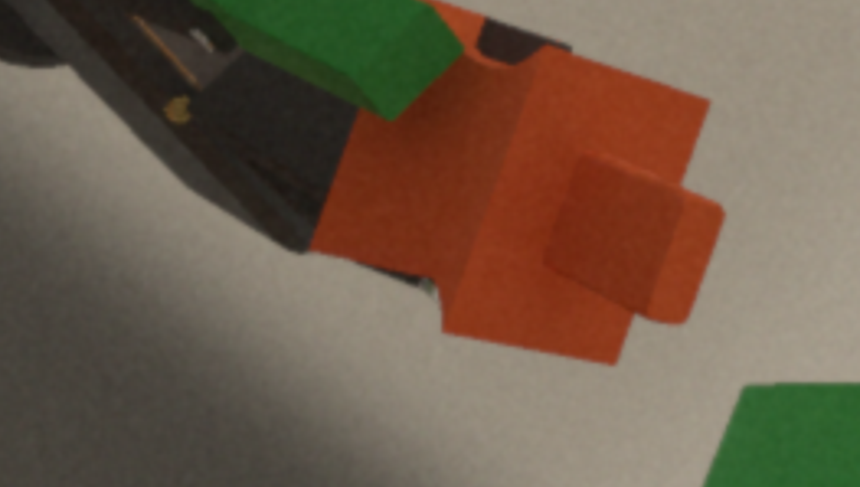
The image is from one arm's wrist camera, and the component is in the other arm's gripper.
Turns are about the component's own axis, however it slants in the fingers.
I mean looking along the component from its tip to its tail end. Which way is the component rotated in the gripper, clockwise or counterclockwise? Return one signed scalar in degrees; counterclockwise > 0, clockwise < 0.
+30
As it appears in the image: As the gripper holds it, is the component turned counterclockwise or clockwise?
counterclockwise
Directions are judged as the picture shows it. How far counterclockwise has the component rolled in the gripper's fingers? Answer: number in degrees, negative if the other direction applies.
+30
